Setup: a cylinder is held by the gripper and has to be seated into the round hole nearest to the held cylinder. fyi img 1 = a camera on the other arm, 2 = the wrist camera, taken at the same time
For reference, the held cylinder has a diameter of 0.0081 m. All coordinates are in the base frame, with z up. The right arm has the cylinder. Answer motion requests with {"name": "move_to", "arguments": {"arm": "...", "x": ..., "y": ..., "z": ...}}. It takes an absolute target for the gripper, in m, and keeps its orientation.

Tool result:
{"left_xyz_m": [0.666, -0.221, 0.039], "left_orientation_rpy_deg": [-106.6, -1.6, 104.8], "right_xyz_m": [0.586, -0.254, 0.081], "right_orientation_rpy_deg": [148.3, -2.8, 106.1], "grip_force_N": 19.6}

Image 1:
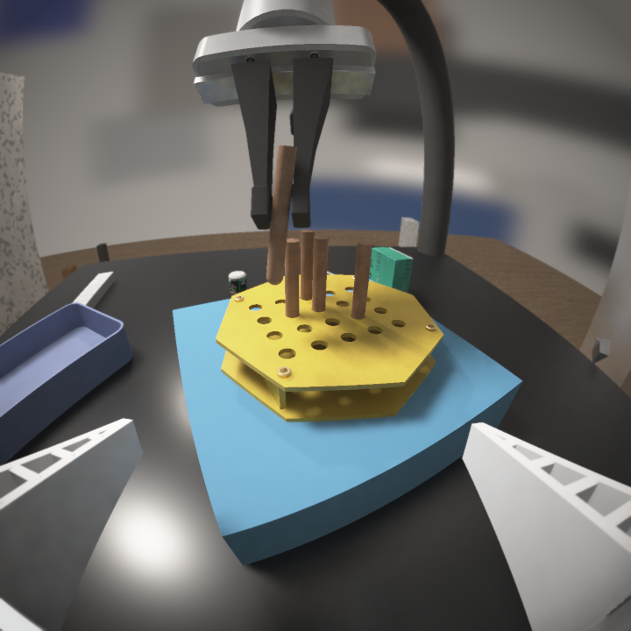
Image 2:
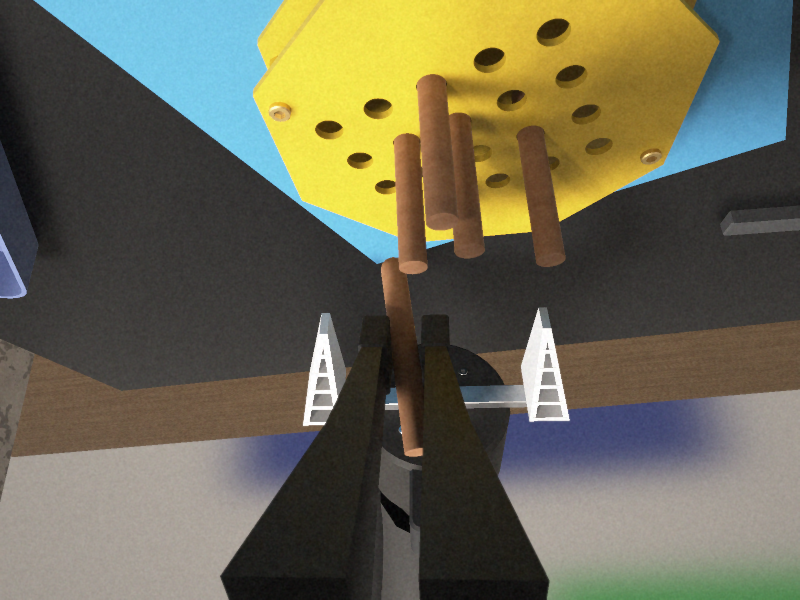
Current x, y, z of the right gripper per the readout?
[0.586, -0.254, 0.081]
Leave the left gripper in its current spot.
{"name": "move_to", "arguments": {"arm": "left", "x": 0.666, "y": -0.221, "z": 0.039}}
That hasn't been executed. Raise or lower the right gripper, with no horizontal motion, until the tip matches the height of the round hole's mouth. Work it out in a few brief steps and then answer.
Now at [0.586, -0.254, 0.081]
Move by [0.000, 0.000, -0.029]
x: 0.586 + 0.000 = 0.586
y: -0.254 + 0.000 = -0.254
z: 0.081 - 0.029 = 0.052
Answer: {"name": "move_to", "arguments": {"arm": "right", "x": 0.586, "y": -0.254, "z": 0.052}}
